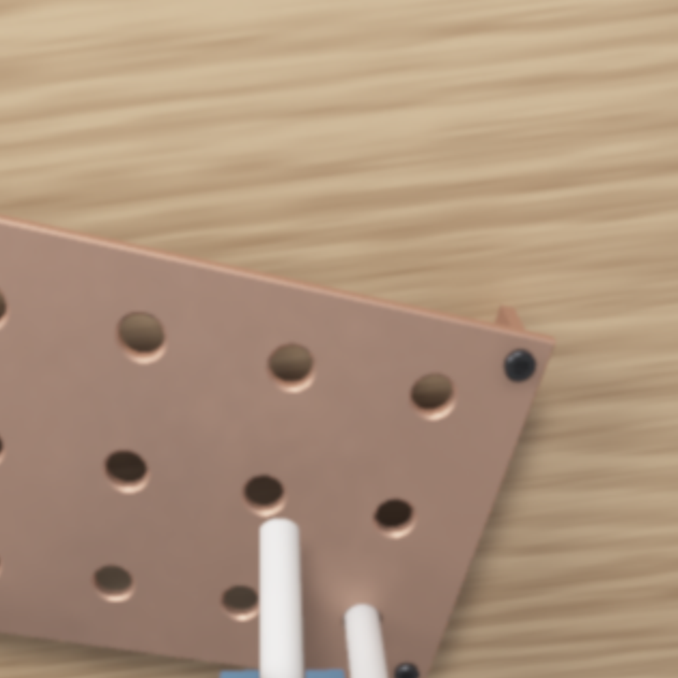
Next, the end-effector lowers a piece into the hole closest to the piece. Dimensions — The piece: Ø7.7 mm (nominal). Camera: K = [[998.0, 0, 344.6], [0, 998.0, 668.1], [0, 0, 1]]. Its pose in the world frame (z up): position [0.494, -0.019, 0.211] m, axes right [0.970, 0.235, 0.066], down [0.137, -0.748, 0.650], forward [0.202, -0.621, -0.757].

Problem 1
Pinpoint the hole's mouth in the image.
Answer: (264,495)
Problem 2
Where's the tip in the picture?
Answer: (279,531)
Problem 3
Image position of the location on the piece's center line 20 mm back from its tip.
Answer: (281,617)
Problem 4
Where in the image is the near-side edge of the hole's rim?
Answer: (263,477)
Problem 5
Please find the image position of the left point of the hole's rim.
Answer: (243,495)
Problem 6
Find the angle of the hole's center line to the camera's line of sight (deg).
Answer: 31
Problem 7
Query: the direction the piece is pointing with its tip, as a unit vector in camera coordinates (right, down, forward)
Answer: [-0.05, -0.86, 0.50]
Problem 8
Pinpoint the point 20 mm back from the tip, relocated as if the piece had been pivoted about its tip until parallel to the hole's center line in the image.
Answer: (281,592)
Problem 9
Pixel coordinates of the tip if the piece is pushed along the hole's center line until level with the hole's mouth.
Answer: (278,501)
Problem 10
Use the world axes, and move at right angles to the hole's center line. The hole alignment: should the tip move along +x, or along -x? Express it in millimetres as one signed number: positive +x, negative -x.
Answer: -3.2
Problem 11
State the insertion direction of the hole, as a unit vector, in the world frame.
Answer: [0.00, 0.00, -1.00]
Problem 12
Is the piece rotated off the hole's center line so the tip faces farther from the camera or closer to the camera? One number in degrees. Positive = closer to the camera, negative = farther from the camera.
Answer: 19
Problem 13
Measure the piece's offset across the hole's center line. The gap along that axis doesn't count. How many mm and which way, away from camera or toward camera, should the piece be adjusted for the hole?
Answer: 1.4 mm toward the camera.
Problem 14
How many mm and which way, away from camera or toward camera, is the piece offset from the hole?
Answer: 1.4 mm away from the camera.
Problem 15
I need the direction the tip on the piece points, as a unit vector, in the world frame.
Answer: [-0.06, 0.32, -0.94]
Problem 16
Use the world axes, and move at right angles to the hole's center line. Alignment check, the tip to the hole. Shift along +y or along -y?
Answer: +y
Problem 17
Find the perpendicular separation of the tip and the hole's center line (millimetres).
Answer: 3.3
